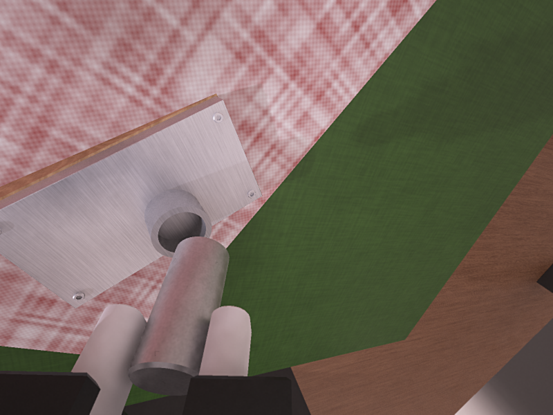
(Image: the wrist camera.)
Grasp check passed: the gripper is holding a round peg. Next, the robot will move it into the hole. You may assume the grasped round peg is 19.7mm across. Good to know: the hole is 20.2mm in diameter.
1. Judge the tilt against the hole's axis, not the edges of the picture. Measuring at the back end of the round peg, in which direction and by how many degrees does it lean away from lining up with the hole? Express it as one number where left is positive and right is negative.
+32°

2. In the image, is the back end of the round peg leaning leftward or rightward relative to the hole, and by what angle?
Leftward, 32°

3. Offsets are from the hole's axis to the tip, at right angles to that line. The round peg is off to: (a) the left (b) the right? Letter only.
b

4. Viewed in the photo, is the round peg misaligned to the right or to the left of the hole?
Right

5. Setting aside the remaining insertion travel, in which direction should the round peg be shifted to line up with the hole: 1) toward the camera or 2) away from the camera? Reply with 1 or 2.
2

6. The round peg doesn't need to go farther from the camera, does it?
Yes, it does.
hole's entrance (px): x=182, y=232
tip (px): x=203, y=253
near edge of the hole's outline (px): x=173, y=215
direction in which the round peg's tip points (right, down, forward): [0.02, -0.63, 0.78]
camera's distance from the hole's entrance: 13.1 cm
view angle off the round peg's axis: 50°
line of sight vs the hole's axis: 35°
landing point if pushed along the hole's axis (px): x=188, y=225
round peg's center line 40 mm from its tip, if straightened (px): x=248, y=337
